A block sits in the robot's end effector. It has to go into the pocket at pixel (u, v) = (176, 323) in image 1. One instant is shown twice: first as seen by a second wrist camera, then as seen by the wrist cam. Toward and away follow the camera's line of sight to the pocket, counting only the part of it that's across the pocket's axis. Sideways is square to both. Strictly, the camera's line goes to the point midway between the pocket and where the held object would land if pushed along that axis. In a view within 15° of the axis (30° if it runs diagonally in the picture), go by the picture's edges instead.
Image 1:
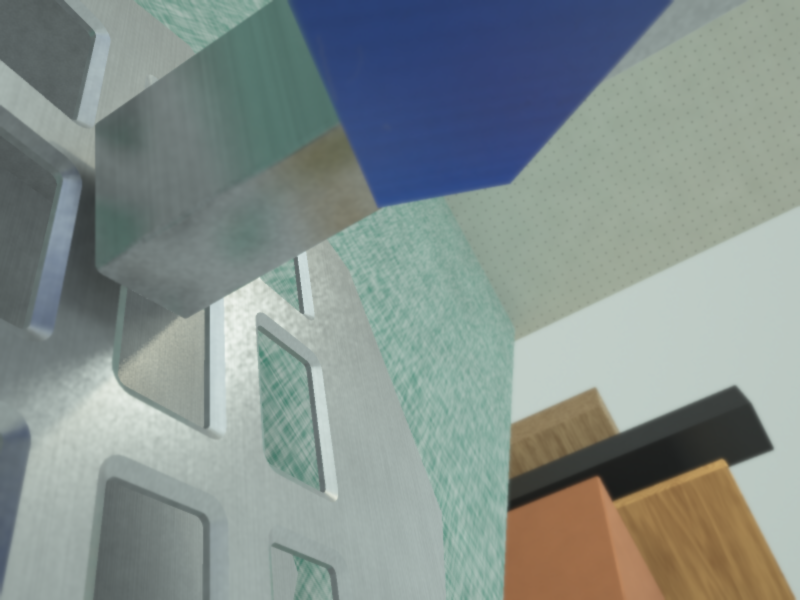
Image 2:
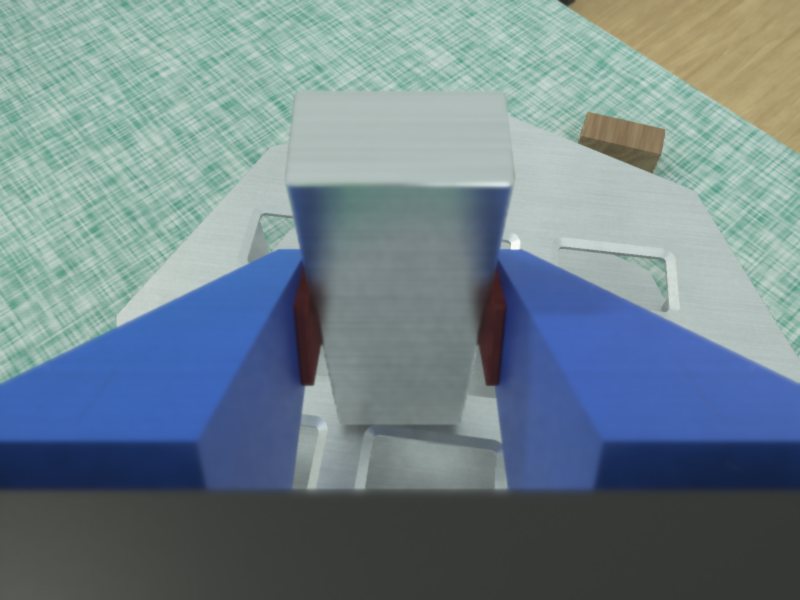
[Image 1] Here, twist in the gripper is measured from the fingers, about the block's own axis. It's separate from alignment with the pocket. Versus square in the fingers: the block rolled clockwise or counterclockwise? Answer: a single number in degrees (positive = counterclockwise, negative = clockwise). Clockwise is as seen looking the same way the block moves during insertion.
0

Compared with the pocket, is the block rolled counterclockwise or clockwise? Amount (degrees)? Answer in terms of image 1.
Counterclockwise, 8°

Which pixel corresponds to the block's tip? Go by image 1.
(140,220)

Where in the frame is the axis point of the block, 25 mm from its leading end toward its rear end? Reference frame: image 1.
(291,124)

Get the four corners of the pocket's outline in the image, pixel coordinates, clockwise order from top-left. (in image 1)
(139,224), (215,283), (216,428), (124,377)

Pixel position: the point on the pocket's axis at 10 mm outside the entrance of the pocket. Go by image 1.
(233,290)

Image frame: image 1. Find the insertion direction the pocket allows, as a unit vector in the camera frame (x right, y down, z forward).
[-0.86, 0.45, 0.26]

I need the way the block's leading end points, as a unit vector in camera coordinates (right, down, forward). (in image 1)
[-0.86, 0.45, 0.26]

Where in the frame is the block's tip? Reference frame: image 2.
(399,391)

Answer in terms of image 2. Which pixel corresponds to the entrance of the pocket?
(444,357)

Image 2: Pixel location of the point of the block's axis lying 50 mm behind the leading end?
(399,265)

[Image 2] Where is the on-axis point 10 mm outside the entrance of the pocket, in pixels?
(447,337)

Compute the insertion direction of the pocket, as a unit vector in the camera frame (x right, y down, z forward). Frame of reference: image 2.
[0.00, 0.51, 0.86]

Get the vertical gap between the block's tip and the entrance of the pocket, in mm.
3.7 mm

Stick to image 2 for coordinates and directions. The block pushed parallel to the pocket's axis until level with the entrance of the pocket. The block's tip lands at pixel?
(399,397)

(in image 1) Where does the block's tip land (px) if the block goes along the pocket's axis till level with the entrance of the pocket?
(119,233)
